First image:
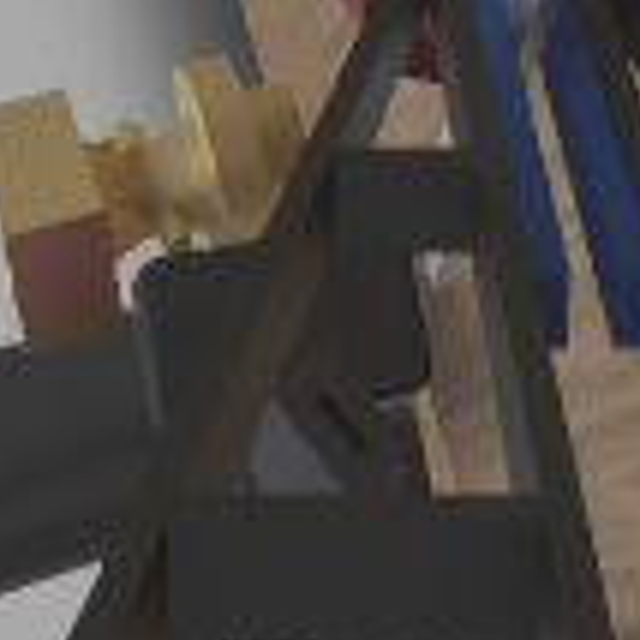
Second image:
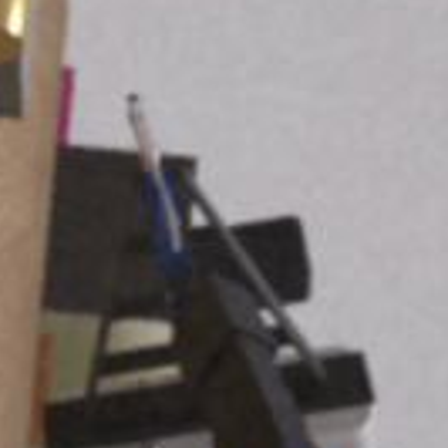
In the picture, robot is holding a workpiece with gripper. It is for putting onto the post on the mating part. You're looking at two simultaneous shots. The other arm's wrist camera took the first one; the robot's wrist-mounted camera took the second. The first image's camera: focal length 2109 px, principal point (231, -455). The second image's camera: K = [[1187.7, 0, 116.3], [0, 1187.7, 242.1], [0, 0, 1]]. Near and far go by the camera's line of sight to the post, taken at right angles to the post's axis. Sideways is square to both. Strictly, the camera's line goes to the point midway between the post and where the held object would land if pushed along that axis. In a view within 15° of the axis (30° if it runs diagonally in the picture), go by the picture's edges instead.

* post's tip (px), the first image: (433, 244)
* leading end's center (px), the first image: (341, 423)
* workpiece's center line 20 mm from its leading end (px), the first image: (317, 484)
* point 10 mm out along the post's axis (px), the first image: (413, 297)
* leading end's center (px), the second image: (210, 315)
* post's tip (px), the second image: (176, 237)
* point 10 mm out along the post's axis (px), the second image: (181, 253)
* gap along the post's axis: 53.0 mm
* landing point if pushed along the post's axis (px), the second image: (174, 215)
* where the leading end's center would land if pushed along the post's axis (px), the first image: (422, 182)
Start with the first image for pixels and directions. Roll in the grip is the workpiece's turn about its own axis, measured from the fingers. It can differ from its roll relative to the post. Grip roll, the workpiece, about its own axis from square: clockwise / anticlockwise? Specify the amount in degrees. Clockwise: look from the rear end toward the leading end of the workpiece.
clockwise, 29 deg
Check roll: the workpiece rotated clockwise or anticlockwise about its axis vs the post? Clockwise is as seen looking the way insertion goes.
clockwise
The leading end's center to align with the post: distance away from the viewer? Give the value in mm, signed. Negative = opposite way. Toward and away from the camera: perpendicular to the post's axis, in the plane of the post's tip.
-3.9
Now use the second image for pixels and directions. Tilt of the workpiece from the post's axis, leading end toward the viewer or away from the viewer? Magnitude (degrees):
away, 1 deg
